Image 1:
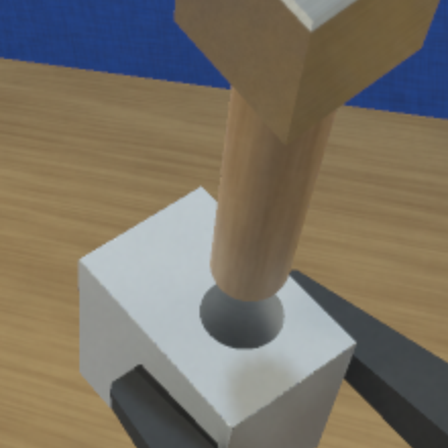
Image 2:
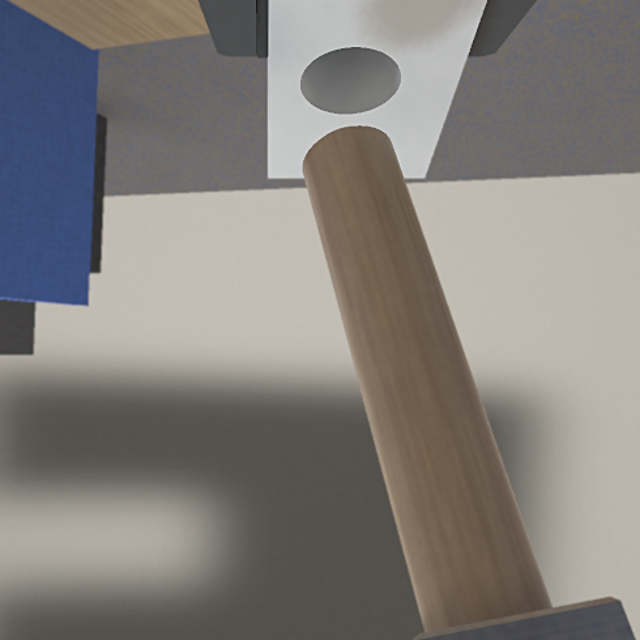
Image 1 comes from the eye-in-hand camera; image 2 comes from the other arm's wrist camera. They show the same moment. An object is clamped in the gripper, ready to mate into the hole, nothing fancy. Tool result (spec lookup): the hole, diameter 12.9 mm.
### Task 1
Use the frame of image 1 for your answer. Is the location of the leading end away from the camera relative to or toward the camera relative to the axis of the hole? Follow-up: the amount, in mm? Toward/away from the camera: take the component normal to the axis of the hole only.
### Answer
Away, 2 mm

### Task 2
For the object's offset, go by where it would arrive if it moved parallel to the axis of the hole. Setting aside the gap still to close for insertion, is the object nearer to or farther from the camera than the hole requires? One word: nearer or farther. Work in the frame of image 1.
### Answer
farther

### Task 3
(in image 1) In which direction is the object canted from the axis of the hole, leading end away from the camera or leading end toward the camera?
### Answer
Away
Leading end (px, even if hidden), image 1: x=249, y=268
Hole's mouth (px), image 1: x=242, y=313
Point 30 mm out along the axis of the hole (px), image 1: x=269, y=184
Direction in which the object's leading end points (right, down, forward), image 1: [0.00, 0.26, 0.96]
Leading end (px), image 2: x=344, y=150
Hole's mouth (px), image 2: x=350, y=82
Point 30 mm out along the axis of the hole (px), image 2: x=360, y=296
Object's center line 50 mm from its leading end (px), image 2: x=463, y=539
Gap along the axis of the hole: 9 mm
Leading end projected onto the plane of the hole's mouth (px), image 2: x=342, y=88
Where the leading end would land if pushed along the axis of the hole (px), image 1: x=241, y=304

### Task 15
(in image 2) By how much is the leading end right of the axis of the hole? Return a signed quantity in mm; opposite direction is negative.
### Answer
-1

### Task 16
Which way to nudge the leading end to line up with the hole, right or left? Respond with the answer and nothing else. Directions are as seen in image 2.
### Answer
Right
